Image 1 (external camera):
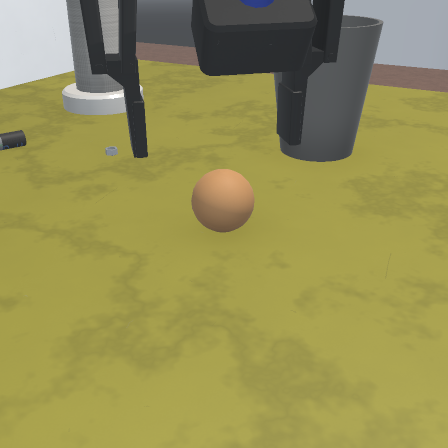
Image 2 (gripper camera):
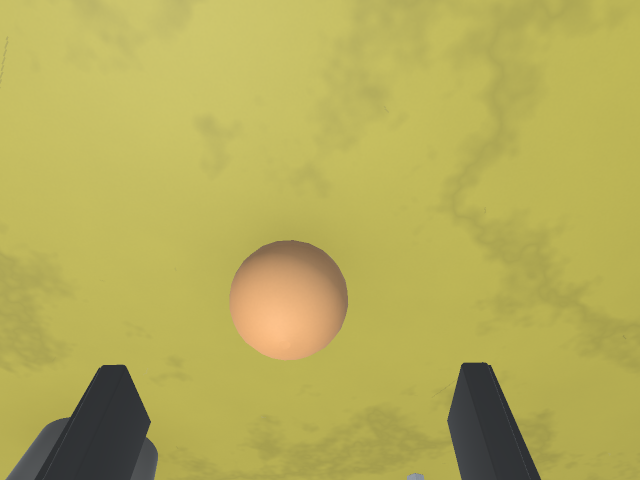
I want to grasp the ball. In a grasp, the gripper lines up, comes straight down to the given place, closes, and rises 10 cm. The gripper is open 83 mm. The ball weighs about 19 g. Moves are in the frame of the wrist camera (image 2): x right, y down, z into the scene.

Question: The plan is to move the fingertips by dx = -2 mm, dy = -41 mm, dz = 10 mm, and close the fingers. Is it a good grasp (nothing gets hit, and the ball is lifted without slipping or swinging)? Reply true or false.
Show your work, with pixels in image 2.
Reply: Open fingertips: (147, 242) and (435, 238)
Their height above the table: 25 mm
Way in: clear.
The fingers overlap it by 4 mm from their tips.
They only catch its edge, so the first finger pushes it aside.
Answer: false
